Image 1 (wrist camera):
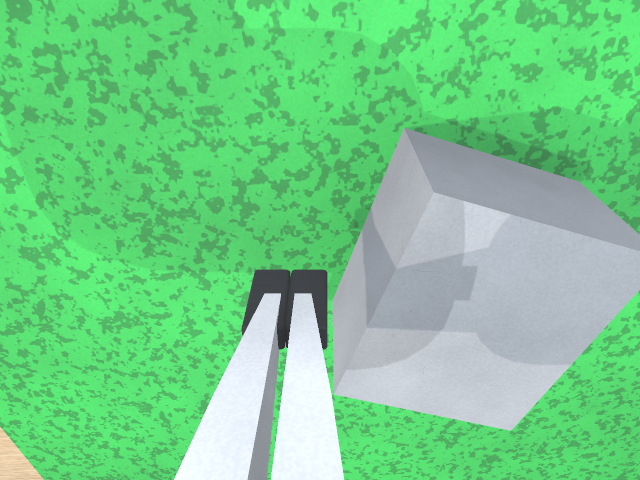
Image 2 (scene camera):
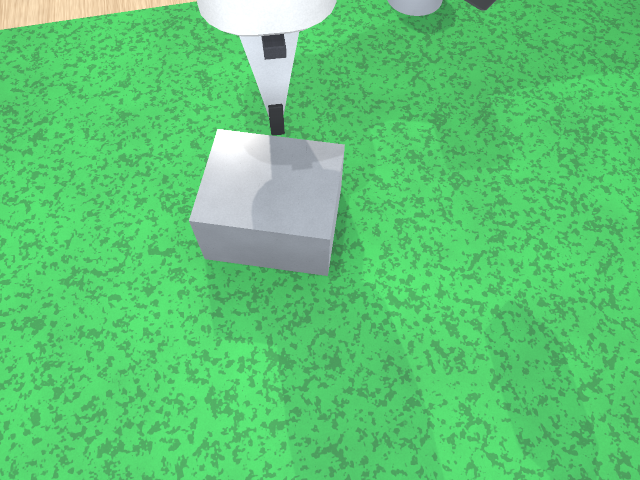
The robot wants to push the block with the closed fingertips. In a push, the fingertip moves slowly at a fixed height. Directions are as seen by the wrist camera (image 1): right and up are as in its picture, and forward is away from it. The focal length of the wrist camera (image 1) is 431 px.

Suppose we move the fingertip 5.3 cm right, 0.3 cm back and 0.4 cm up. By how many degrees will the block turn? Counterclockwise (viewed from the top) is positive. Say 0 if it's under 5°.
-25

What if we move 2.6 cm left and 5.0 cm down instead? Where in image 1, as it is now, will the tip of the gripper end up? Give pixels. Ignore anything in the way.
(202, 451)

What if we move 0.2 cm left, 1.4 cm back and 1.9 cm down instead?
(280, 359)

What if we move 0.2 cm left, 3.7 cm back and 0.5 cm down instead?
(269, 320)
